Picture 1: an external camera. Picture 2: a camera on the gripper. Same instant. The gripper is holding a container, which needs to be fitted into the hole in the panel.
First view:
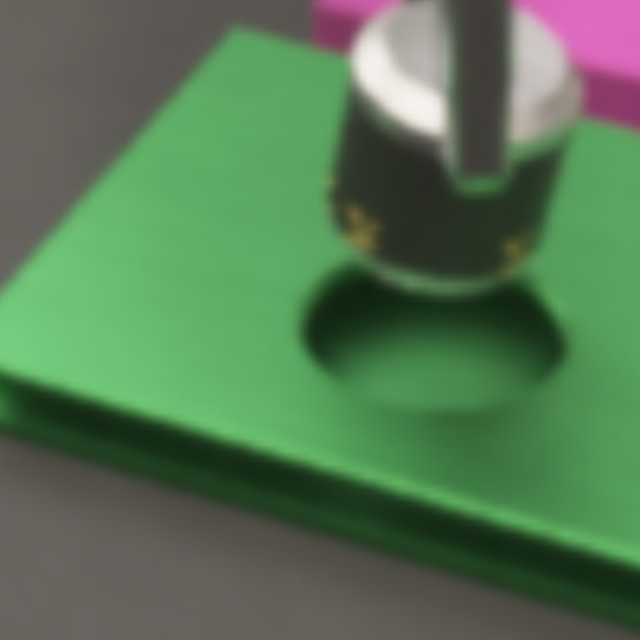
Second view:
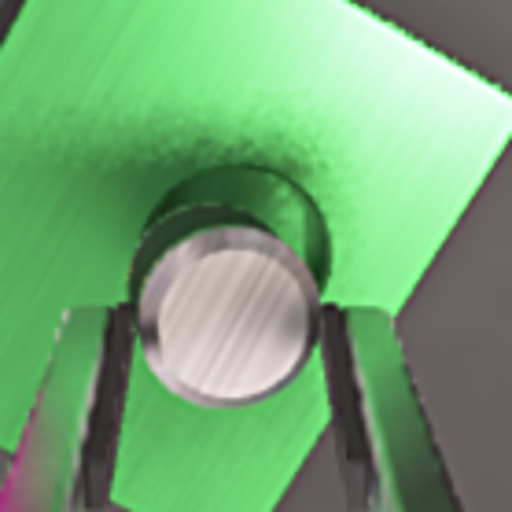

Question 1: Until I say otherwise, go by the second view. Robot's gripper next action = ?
Tilt the container's back end 6° to the left and 5° away from the viewer, pivoting on its leading end. Shift the container 4.3 mm to the right. Then guide it straight in.
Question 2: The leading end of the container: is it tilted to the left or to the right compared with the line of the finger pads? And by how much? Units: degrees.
9° left
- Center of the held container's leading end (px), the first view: (429, 234)
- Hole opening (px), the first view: (434, 326)
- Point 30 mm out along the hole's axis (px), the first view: (456, 50)
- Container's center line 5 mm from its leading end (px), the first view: (439, 193)
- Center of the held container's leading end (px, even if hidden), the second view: (206, 280)
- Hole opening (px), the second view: (235, 258)
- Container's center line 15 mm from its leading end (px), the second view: (225, 310)
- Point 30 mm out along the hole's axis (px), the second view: (255, 346)
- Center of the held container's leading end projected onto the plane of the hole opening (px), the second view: (203, 261)
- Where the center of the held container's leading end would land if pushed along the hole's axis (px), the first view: (424, 299)
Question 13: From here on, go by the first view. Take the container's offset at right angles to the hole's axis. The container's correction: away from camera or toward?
Toward the camera.
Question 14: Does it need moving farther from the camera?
No.
